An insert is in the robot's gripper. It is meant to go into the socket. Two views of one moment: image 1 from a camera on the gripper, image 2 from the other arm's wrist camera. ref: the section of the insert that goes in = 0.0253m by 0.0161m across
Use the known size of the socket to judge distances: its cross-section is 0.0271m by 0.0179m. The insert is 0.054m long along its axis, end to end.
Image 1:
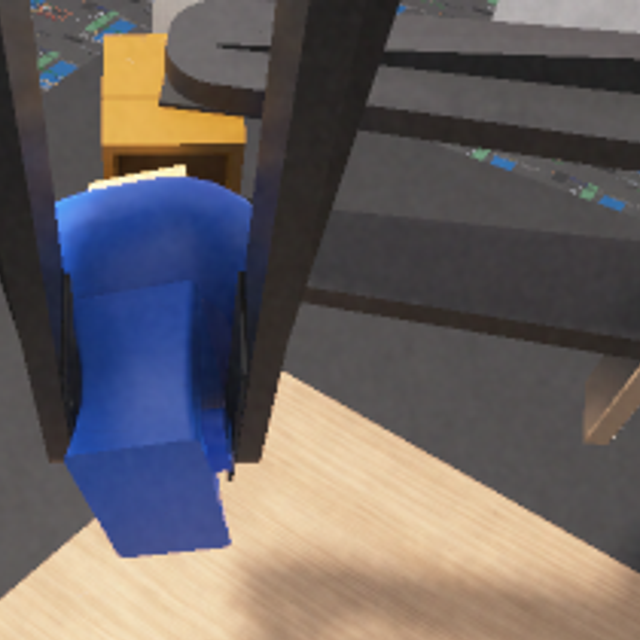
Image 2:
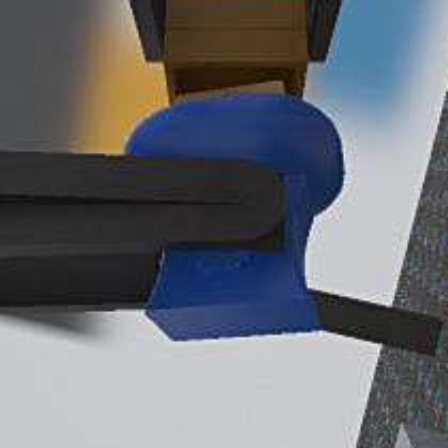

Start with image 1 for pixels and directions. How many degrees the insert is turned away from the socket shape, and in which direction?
12.6° counterclockwise
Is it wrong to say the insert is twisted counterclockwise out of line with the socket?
No
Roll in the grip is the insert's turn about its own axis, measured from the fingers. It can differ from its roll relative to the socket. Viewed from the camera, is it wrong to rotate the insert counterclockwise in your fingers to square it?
Yes
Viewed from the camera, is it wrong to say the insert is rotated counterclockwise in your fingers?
No
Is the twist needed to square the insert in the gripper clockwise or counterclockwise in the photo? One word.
clockwise
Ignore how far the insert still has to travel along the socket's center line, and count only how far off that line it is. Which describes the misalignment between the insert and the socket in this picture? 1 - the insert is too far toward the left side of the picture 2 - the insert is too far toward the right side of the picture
1
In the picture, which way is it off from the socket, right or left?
left
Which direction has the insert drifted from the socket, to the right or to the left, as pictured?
It has drifted to the left.
